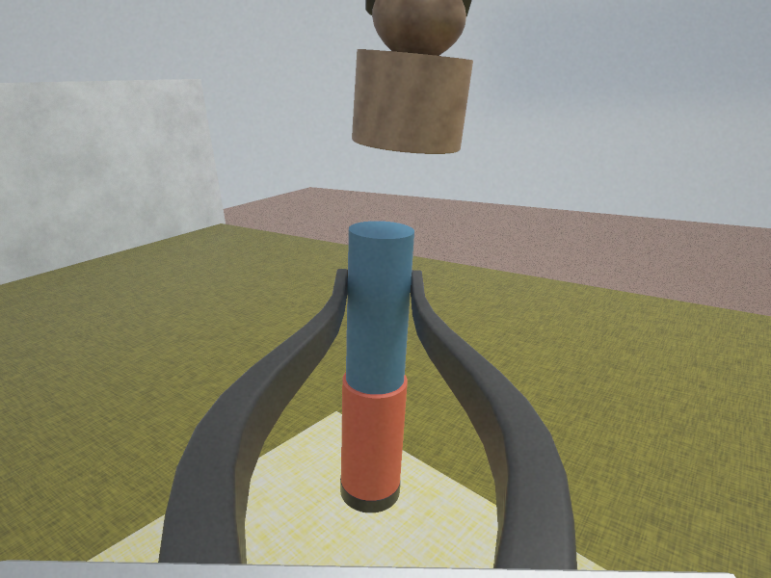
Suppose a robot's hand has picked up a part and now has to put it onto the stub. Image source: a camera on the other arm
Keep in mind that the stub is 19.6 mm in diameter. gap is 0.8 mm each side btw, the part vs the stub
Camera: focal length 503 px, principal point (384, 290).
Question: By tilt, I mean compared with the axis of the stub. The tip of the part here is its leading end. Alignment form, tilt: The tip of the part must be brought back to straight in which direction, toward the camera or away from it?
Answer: The tip must be brought back 2° toward the camera.
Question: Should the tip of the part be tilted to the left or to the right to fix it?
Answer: The tip should be tilted to the right.
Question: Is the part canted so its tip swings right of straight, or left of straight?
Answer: Left
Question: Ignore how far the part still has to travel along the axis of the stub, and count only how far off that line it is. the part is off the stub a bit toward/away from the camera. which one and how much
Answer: toward, 5.6 mm
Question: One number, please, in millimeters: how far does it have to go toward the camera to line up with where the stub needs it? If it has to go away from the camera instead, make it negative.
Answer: -5.6 mm
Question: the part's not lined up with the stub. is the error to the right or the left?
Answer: to the right
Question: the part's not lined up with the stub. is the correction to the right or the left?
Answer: to the left
